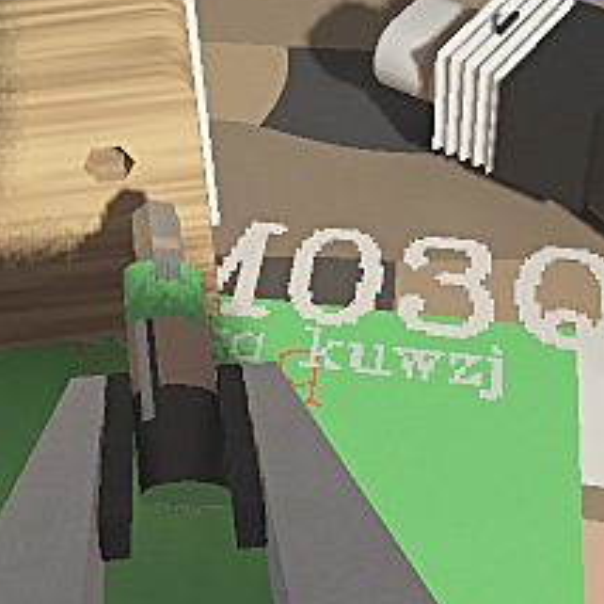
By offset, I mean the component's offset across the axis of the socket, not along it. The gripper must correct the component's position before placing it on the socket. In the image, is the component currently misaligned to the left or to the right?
To the right
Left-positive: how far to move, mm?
5 mm
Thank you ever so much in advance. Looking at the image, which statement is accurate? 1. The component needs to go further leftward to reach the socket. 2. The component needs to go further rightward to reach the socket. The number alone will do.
1
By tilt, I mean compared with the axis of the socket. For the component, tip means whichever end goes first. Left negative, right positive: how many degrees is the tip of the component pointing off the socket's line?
-2°
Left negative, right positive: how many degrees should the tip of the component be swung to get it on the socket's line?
2°
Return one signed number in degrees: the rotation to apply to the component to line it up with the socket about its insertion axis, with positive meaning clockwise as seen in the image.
-18
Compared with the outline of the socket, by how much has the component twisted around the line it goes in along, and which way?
Clockwise, 18°.
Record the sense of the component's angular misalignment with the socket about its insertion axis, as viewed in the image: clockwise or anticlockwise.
clockwise
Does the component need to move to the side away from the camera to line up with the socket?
Yes
